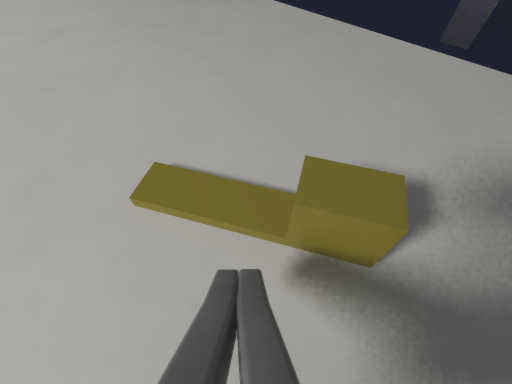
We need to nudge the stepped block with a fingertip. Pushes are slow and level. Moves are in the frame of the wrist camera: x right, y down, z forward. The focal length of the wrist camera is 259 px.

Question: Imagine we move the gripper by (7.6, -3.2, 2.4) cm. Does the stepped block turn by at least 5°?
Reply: Yes
